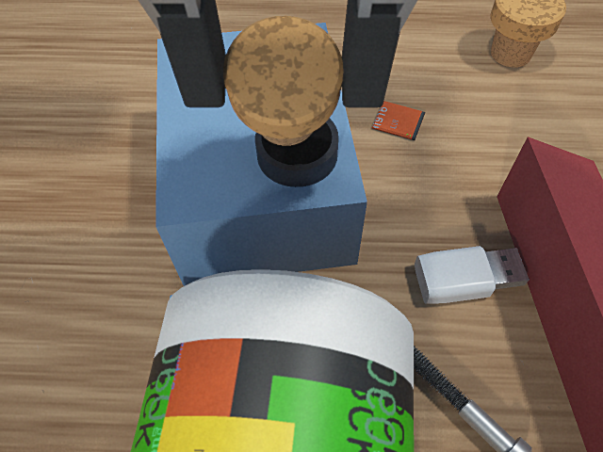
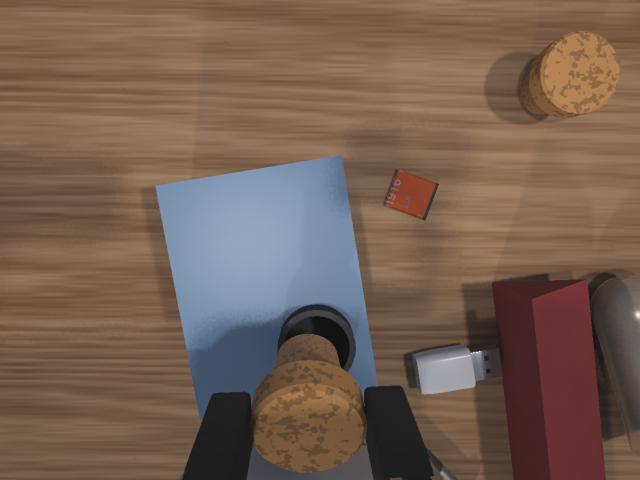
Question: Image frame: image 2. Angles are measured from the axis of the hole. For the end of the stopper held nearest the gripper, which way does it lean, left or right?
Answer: right

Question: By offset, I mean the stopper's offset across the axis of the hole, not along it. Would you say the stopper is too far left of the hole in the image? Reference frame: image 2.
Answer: Yes

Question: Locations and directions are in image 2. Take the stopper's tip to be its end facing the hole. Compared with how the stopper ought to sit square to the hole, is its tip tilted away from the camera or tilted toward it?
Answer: Toward it

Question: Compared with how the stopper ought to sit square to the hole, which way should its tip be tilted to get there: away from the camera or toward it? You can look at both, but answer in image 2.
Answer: Away from the camera

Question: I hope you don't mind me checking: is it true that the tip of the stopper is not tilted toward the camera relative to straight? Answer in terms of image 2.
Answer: No
